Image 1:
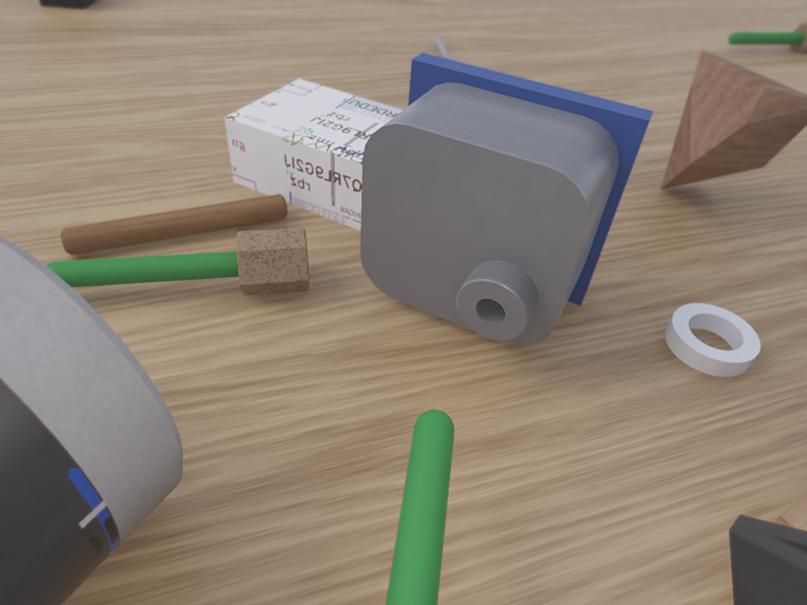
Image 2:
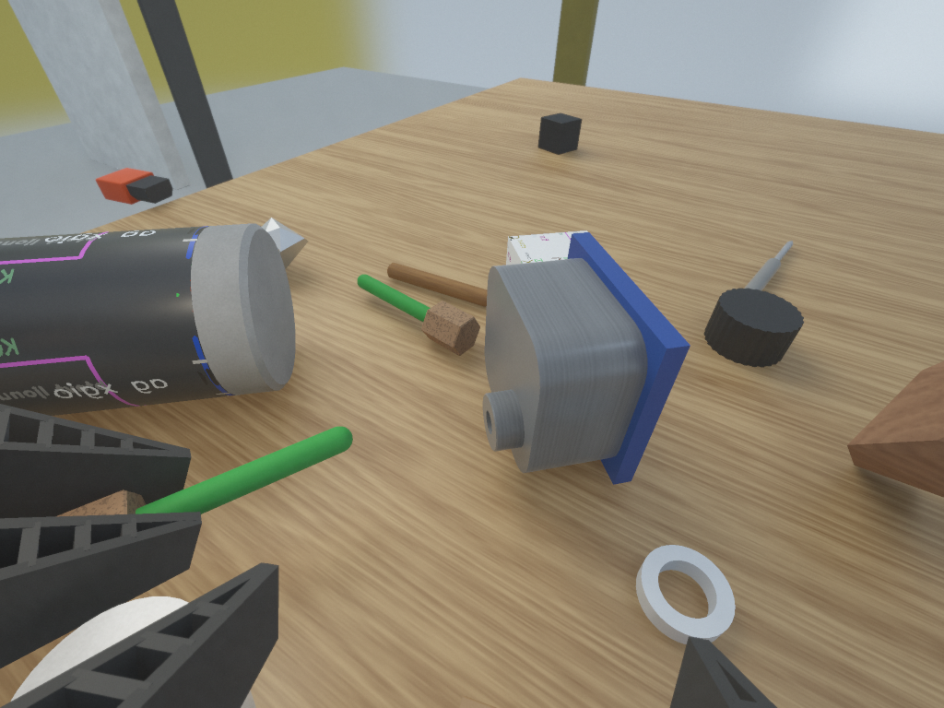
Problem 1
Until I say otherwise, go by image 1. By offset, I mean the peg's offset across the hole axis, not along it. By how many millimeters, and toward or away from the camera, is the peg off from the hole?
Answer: 9.5 mm toward the camera.

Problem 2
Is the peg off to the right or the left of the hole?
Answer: It's off to the right.

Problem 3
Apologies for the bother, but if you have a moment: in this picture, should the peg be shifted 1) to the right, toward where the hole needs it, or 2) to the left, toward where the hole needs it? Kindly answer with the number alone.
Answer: 2

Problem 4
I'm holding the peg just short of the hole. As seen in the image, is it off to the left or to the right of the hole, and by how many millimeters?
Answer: To the right, 1.6 mm

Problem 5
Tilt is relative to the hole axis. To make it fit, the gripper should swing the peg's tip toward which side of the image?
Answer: Right
